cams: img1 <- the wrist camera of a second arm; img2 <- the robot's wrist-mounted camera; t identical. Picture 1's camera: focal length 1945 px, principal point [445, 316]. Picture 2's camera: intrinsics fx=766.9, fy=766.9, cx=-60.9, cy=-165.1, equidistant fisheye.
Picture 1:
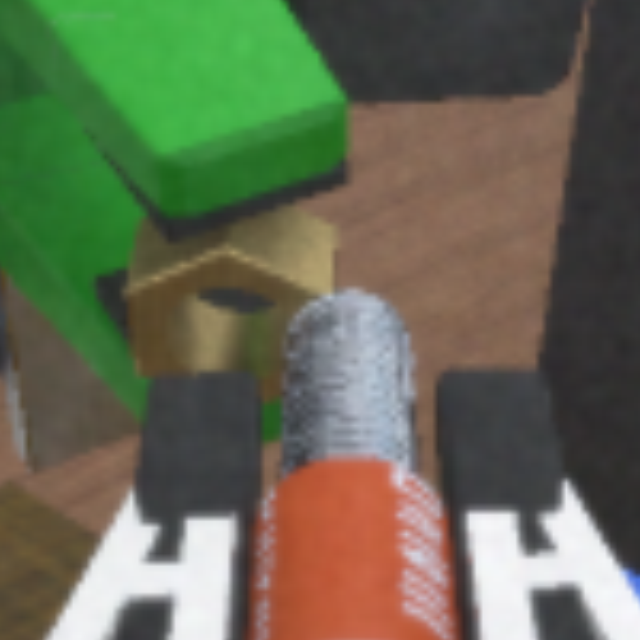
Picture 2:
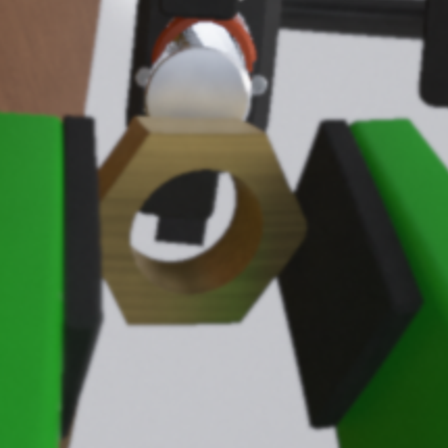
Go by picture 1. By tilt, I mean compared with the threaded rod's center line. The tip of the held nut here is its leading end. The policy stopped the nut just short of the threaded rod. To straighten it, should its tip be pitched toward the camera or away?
Its tip should be pitched toward the camera.
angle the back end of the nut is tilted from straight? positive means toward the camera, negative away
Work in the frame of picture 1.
+15°
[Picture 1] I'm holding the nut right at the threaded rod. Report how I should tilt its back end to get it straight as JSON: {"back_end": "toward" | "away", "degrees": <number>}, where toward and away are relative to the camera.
{"back_end": "away", "degrees": 15}
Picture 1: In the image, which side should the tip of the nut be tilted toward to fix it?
Right
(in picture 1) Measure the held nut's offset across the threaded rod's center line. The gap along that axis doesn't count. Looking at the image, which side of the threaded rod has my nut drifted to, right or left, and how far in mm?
Left, 9.3 mm
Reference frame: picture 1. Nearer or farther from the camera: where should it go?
nearer
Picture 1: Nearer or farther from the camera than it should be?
farther
